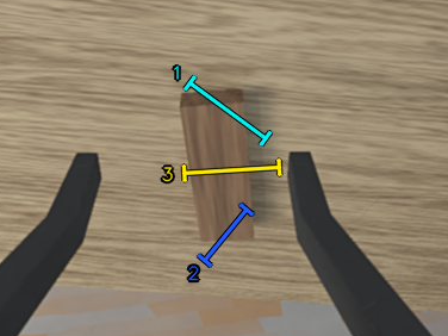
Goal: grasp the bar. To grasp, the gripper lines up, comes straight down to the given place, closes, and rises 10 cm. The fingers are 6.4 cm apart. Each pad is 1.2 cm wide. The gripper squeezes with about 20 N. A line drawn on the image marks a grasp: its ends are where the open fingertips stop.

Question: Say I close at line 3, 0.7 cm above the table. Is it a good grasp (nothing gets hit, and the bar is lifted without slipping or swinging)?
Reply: Yes.
